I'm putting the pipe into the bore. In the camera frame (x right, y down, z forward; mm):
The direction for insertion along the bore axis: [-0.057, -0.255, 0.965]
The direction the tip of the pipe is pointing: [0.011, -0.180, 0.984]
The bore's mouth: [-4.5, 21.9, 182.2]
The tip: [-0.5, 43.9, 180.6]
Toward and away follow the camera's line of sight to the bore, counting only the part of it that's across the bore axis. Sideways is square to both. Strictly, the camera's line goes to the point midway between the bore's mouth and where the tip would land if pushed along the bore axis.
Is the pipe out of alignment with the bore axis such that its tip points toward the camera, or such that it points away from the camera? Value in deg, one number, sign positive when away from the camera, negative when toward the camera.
5

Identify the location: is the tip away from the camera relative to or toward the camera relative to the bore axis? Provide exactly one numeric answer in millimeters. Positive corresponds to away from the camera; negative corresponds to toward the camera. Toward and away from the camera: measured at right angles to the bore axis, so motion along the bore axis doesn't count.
21

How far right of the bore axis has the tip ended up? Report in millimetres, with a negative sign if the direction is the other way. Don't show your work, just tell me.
2

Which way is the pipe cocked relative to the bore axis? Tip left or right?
right
